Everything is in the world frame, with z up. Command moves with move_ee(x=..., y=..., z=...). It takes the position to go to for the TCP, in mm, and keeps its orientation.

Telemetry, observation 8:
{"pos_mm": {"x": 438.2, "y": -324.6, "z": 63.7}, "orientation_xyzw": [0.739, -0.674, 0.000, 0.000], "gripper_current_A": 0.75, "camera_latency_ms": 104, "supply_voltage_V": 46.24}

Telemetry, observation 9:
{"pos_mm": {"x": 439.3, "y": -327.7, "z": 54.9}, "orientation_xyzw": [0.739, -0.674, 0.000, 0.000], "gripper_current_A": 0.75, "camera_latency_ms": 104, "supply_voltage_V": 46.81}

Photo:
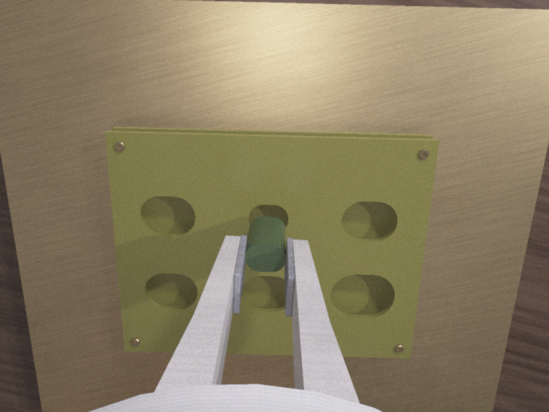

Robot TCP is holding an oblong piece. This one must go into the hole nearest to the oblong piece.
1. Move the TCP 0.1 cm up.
move_ee(x=439.3, y=-327.7, z=55.9)
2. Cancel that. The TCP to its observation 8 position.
move_ee(x=438.2, y=-324.6, z=63.7)
